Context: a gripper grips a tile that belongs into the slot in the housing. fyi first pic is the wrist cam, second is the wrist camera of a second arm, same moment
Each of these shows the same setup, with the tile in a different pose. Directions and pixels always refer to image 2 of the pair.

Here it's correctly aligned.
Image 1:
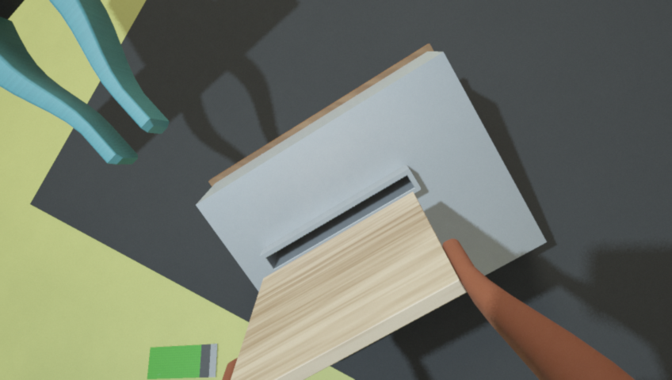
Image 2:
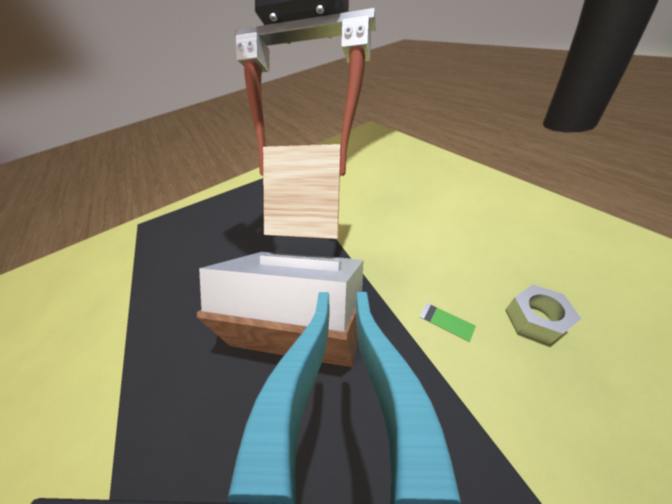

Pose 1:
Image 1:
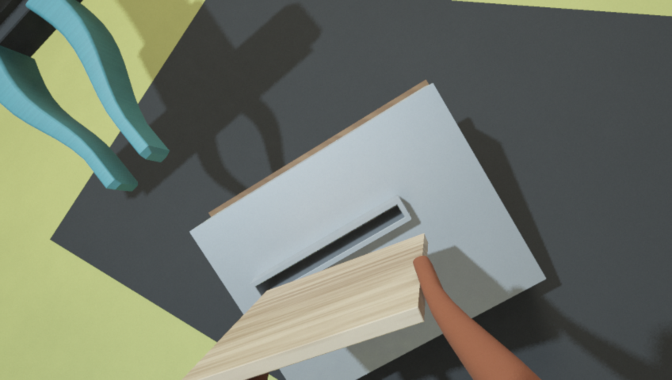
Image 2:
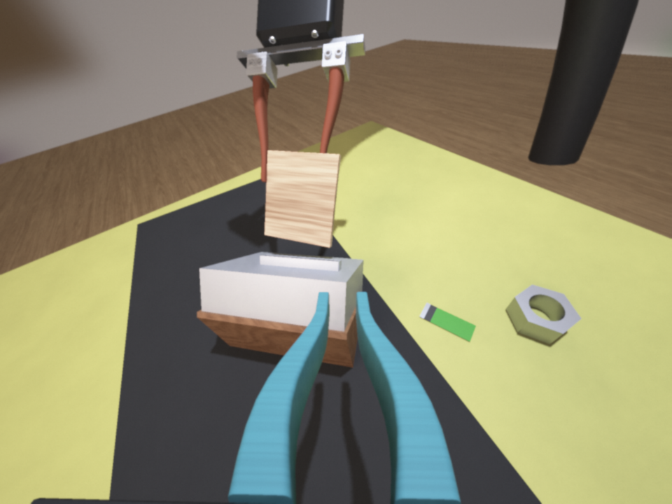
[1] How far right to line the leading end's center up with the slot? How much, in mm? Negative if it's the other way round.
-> 2.9
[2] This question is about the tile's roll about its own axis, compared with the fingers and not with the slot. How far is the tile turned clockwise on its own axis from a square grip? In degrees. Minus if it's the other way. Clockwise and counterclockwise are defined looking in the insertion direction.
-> 8
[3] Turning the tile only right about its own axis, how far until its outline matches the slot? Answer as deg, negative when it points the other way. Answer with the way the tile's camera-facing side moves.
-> 8

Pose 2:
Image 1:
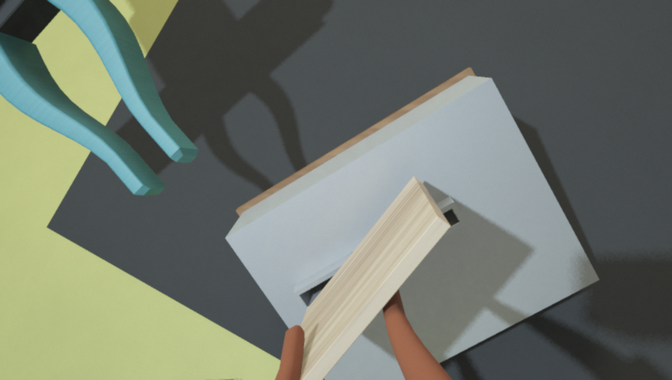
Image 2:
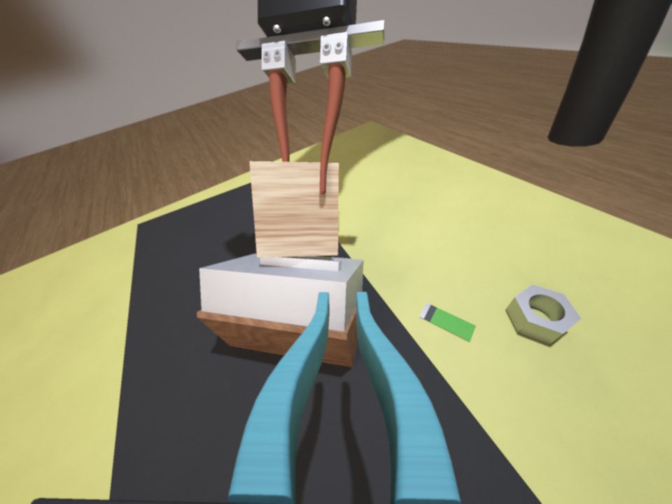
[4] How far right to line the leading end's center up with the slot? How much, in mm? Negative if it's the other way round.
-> 1.3
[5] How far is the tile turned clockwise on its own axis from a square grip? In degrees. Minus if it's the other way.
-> -21
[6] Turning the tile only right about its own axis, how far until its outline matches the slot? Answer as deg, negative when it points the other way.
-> -21

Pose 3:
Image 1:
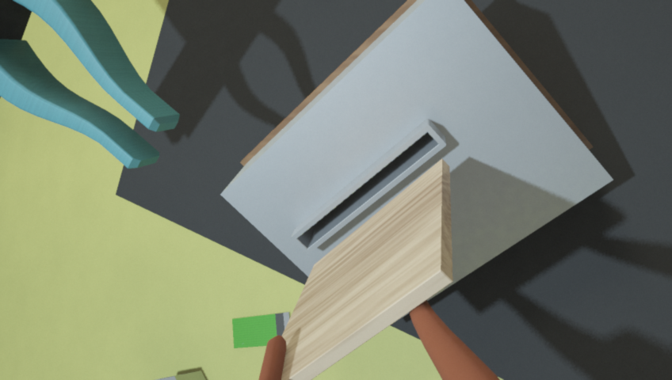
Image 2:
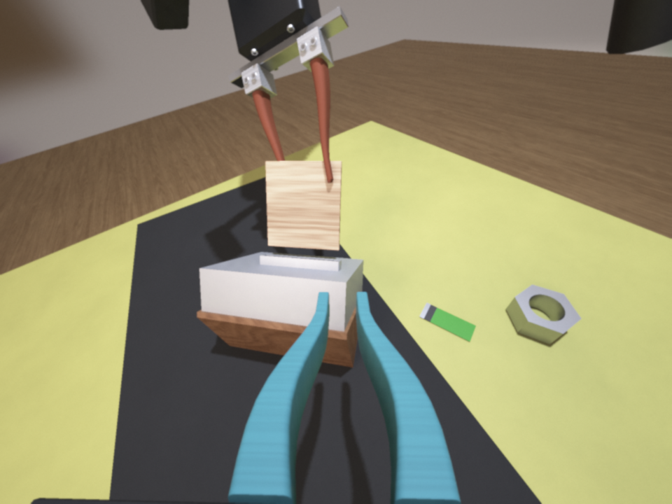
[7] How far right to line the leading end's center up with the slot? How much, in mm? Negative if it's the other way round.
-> -2.5
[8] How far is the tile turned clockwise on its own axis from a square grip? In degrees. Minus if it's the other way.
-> -13
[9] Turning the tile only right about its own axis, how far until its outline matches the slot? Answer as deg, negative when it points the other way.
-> -2

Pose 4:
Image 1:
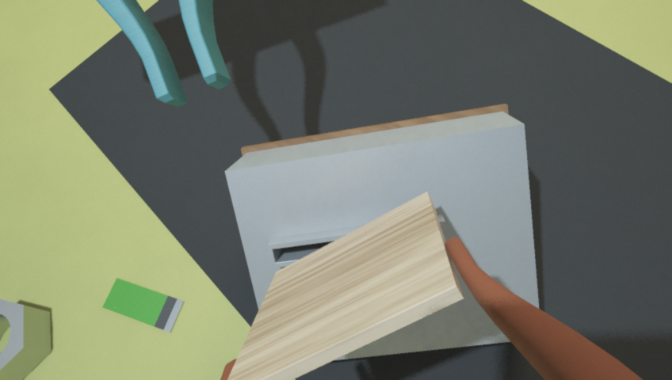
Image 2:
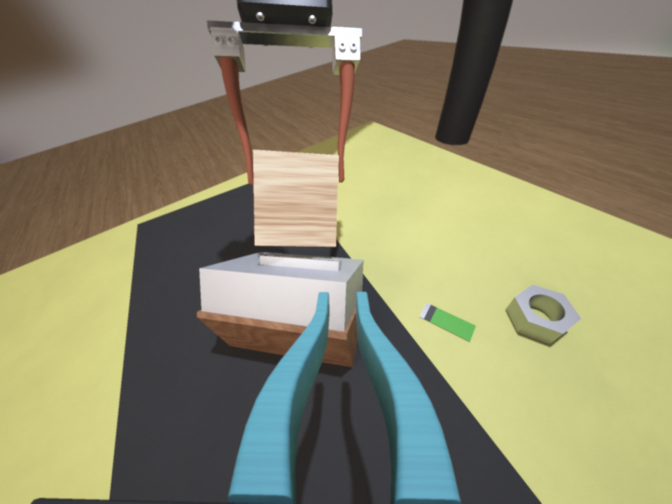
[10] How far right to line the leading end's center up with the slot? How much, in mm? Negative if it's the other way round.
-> 3.1
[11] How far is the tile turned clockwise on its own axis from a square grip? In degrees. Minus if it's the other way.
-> 1
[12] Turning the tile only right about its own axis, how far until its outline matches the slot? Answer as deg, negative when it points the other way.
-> -21

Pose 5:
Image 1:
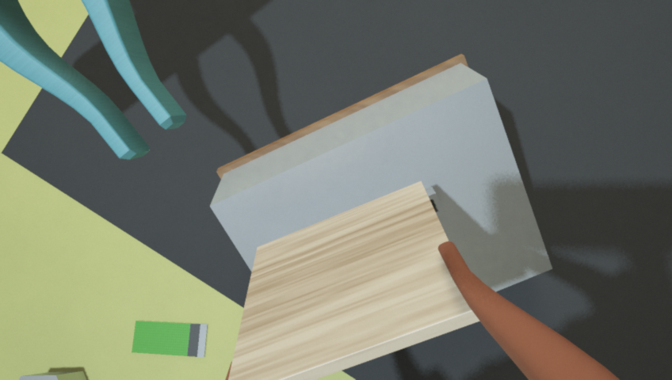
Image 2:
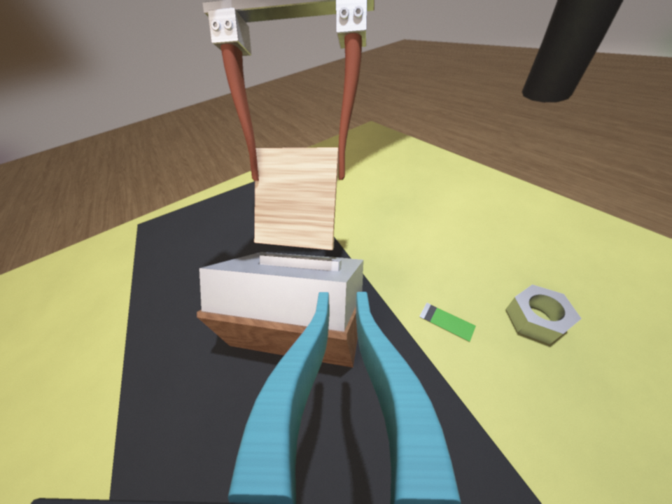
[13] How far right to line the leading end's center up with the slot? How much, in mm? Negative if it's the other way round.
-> 5.8
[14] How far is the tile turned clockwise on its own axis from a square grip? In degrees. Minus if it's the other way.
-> 8
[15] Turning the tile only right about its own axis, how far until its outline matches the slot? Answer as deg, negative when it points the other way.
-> 1
